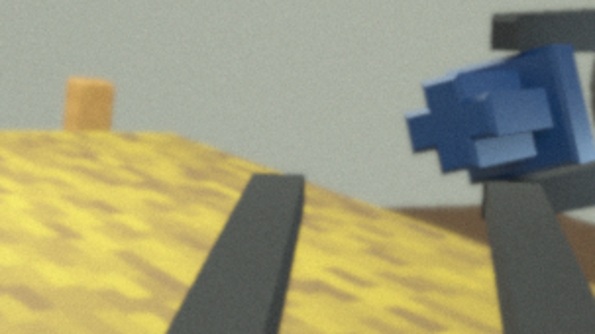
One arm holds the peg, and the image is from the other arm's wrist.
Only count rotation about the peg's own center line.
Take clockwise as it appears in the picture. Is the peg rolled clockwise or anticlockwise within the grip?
anticlockwise

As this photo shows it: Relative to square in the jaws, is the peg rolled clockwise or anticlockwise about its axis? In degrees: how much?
anticlockwise, 16.7°

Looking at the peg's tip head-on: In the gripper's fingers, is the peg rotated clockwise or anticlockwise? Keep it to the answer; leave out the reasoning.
anticlockwise

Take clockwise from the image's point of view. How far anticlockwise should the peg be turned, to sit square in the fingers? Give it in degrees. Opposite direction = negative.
-16.7
